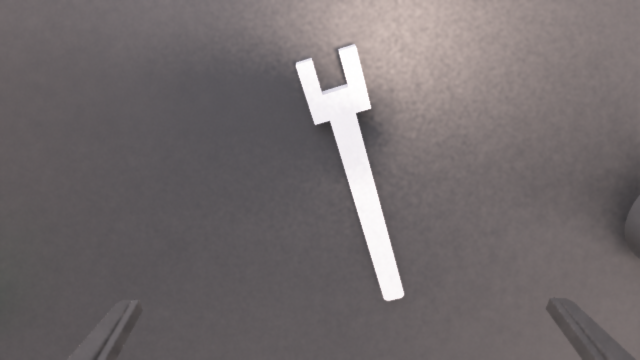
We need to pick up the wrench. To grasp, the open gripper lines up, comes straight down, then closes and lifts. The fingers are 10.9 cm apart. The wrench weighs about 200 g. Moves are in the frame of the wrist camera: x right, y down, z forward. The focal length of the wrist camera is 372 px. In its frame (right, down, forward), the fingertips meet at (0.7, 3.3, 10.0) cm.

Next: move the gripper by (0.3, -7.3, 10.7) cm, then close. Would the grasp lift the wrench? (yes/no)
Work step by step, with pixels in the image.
Open fingertips: (239, 109) and (434, 109)
Their height above the table: 0.5 cm
Way in: clear.
The fingers overlap it by 0.3 cm from their tips.
Width at the pads: 3.3 cm
Once gripped, the pads press on it about 10° from head-on.
Weight: about 200 g
Center of mass: (361, 183), 5.0 cm horizontally from the middle of where it's gripped
The pads can hold that.
Answer: yes
